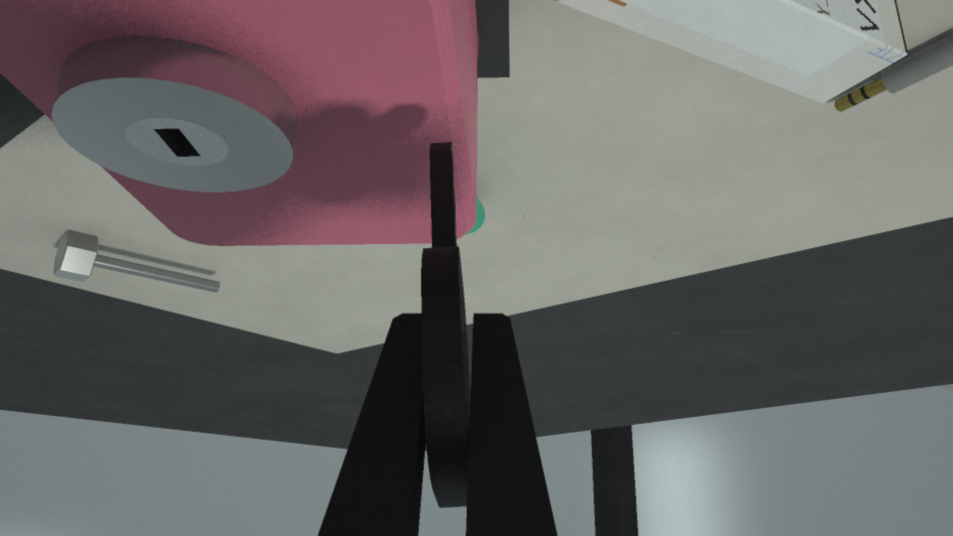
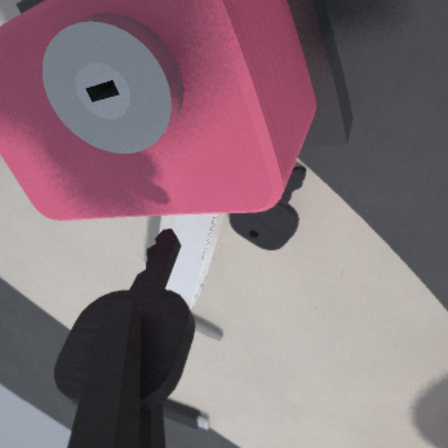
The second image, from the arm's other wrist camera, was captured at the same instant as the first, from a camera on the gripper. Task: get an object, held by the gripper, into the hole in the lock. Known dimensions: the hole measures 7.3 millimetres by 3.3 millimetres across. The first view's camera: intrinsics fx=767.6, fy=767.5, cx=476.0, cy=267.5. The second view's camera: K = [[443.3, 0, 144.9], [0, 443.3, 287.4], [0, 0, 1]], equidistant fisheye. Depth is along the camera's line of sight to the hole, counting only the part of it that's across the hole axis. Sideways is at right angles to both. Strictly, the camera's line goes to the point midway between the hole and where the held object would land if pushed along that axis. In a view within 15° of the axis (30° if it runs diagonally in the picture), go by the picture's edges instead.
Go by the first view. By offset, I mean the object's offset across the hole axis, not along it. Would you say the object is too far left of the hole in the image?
No

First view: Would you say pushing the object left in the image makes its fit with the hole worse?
No

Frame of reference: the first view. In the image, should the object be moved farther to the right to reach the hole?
No

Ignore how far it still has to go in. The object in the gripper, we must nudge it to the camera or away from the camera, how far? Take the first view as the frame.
Away from the camera, 11.5 mm.

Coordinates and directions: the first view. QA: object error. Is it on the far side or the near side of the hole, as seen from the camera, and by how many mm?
Near side, 11.5 mm

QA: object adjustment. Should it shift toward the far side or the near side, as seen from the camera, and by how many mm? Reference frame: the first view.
Far side, 11.5 mm

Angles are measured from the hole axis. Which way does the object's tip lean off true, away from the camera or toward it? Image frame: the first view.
Away
